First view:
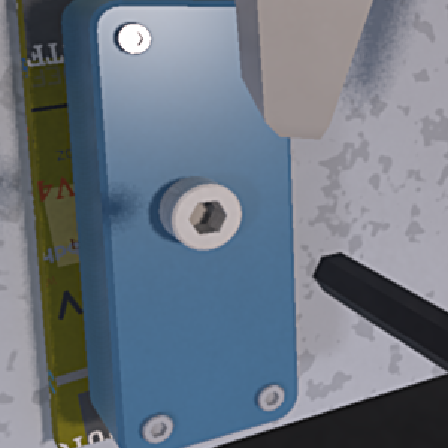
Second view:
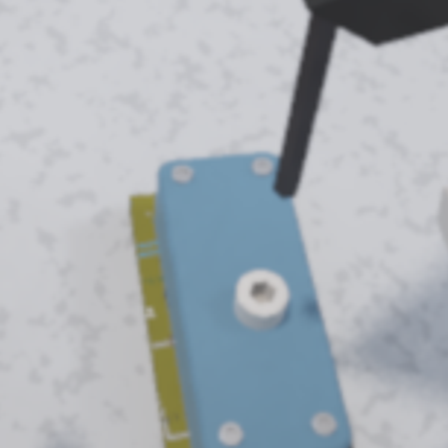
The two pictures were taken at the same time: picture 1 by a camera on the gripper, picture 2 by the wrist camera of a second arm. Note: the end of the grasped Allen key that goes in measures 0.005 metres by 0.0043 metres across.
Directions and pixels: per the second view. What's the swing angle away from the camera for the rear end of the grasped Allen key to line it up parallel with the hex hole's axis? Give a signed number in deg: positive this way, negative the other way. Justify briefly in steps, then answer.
If it were straight, the grasped Allen key would be seen about 35° from end-on
It's seen about 35° from end-on
Its rear end leans 35 - 35 = 0°
Answer: 0

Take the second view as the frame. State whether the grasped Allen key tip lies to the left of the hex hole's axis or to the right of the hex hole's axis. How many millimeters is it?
Left, 0.1 mm

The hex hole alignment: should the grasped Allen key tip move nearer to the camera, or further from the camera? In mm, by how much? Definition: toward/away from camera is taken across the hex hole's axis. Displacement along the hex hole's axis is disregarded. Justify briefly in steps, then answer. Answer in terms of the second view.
The second view: tip at (285, 188), hex hole at (262, 291)
The first view: tip at (331, 271), hex hole at (208, 217)
Let g be the gap along the axis, d the offset away from the second view's camera, and s the offset to the right in the second view
s ≈ -0.1 mm
In the second view it looks 18.2 mm out along the axis: 0.5 g + 0.87 d = 18.2
In the first view it looks -2.6 mm across the axis (down is positive): 0.95 d + 0.33 s = -2.6
Solving: g = 41.1 mm, d = -2.7 mm
Answer: Further, 2.7 mm

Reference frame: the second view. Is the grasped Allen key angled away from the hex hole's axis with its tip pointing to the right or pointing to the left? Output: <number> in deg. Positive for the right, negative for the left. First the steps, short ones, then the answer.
Tip at (285, 188)
30 mm back along its center line: (311, 77)
If it were straight, that would be at (311, 77)
The difference has a component of 0.0 px to the right
At about 6.73 px/mm, that's 0.0 / 6.73 = 0.0 mm
Its rear end leans asin(0.0 / 30) = 0° that way
Answer: 0

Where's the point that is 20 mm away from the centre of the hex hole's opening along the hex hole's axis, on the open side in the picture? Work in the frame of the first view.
(256, 249)

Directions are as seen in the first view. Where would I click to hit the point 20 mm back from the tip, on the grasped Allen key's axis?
(415, 322)

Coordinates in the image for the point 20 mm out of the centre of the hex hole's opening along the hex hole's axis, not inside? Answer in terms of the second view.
(274, 240)

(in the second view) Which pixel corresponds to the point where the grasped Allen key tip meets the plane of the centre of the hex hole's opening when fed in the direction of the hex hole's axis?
(259, 303)

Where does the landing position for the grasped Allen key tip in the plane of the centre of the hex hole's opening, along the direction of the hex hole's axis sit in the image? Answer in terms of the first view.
(215, 200)

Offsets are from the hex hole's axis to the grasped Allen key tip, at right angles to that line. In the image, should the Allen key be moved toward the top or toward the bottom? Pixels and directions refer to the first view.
Bottom

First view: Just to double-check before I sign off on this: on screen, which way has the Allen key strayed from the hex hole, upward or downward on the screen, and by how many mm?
Upward, 2.5 mm
